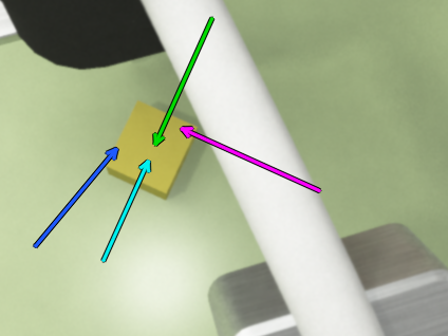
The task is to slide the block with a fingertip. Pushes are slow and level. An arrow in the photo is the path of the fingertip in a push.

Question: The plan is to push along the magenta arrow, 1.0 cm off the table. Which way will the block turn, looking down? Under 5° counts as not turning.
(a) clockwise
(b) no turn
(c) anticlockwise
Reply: c
